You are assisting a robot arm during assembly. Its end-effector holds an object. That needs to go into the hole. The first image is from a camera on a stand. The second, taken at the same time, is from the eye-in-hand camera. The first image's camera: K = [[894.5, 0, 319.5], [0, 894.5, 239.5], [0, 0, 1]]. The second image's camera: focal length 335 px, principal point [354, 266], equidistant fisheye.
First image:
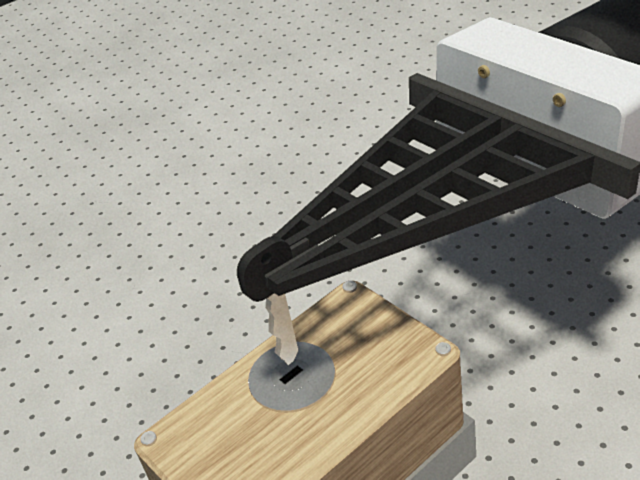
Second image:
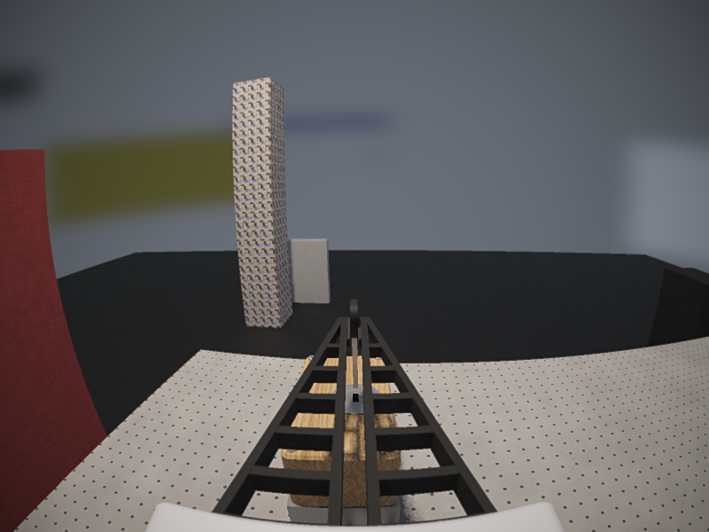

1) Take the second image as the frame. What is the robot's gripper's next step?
It's lined up and straight, so slide it straight in.
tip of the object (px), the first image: [288, 360]
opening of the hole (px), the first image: [291, 374]
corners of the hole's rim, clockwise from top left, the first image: [278, 379], [297, 365], [303, 370], [285, 384]
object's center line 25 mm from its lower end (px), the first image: [275, 309]
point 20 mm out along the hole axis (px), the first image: [281, 335]
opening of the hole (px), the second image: [355, 397]
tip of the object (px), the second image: [355, 388]
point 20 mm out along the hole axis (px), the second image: [355, 368]
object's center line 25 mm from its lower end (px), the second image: [354, 349]
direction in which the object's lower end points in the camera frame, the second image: [0.02, 0.97, 0.23]
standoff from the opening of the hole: 7.0 mm
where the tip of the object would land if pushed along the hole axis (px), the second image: [356, 398]
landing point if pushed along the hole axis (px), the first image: [291, 374]
